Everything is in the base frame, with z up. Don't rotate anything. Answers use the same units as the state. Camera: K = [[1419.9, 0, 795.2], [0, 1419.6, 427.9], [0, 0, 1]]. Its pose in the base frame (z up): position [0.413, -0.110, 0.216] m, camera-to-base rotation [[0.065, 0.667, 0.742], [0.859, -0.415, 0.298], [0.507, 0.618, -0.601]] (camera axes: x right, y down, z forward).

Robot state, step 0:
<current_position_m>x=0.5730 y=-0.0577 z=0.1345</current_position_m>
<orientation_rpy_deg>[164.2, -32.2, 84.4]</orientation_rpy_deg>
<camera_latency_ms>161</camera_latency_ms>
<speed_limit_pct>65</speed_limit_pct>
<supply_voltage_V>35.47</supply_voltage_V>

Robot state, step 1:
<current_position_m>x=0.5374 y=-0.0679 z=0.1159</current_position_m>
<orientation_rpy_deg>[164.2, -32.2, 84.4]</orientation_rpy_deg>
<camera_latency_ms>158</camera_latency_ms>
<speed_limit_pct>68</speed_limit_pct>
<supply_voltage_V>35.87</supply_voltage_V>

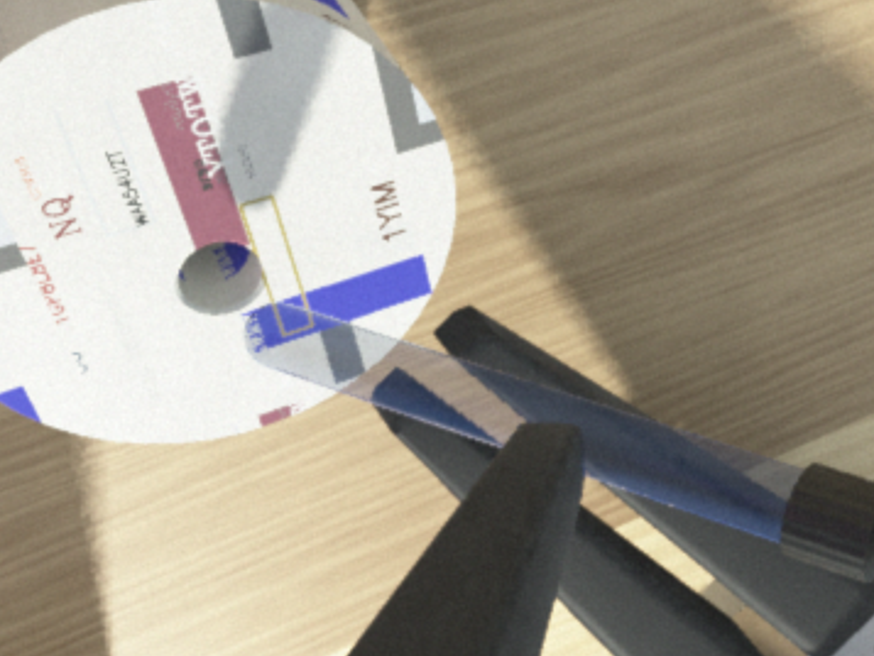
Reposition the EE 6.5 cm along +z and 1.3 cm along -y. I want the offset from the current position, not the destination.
x=0.0000 y=-0.0130 z=0.0650
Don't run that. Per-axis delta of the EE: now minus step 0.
x=-0.0356 y=-0.0102 z=-0.0186
